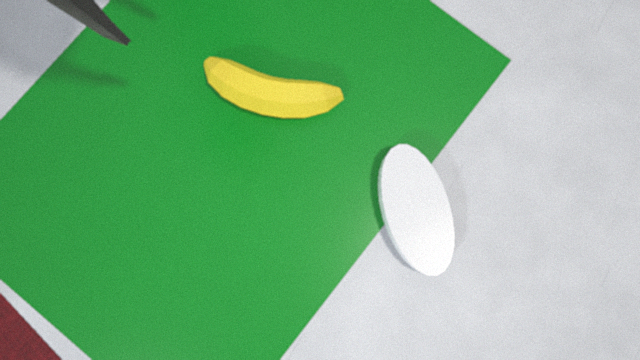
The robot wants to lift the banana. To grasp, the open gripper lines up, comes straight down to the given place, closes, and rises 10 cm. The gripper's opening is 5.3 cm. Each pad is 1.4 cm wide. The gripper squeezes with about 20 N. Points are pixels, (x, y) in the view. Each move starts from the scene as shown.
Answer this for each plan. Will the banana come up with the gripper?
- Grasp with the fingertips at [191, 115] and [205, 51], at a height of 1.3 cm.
No
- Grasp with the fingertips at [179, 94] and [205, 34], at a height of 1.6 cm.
No
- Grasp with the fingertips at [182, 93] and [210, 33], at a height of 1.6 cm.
No
